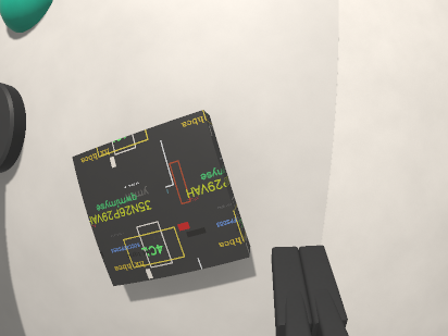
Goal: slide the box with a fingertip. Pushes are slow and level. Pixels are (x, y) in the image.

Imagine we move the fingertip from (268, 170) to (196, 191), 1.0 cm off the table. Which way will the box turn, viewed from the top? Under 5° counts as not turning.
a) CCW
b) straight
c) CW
b
